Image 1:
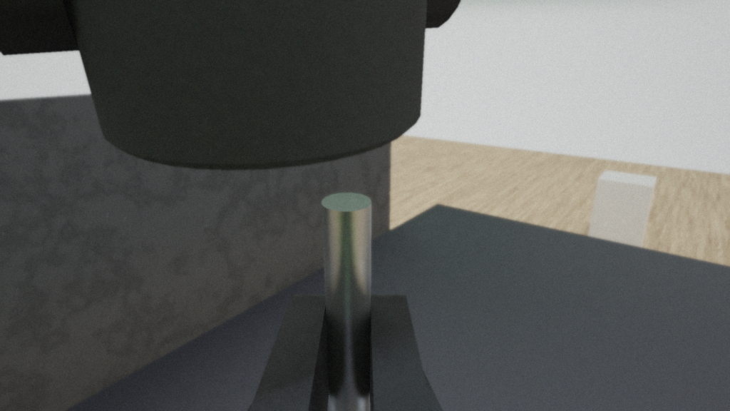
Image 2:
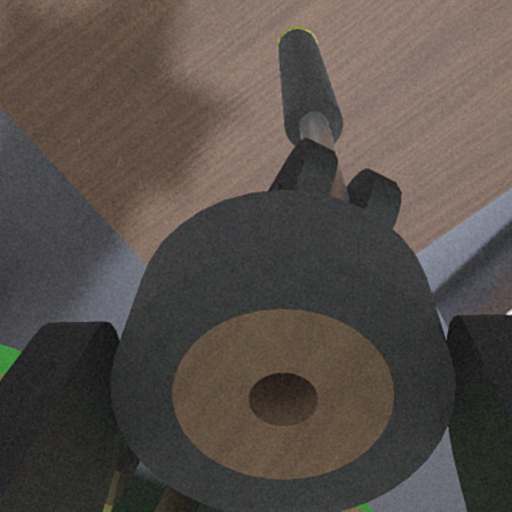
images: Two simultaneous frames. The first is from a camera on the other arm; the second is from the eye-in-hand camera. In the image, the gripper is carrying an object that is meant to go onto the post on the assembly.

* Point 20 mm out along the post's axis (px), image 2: (368, 387)

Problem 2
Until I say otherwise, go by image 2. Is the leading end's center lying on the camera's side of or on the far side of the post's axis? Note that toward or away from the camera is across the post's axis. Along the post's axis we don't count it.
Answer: Camera's side

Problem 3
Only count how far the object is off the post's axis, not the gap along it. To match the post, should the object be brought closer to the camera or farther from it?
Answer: Farther

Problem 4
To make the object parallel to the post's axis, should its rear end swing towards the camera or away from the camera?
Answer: Towards

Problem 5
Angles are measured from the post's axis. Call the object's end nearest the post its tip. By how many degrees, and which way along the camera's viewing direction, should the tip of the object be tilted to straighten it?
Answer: 3.2° away from the camera
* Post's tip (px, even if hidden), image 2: (346, 279)

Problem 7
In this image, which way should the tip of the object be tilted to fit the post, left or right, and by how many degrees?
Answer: Left, 2.5 degrees
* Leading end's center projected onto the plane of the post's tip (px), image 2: (282, 268)
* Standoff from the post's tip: 10.5 mm
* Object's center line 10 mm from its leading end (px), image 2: (283, 383)
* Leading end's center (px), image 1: (271, 116)
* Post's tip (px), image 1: (346, 201)
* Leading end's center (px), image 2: (284, 317)
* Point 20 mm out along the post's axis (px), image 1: (343, 18)
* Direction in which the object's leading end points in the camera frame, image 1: [0.00, 0.90, 0.44]
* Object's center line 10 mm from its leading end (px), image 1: (261, 12)
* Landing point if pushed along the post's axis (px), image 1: (279, 208)
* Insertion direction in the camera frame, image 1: [0.00, 0.93, 0.38]

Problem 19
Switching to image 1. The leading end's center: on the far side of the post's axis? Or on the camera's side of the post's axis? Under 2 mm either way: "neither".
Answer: neither
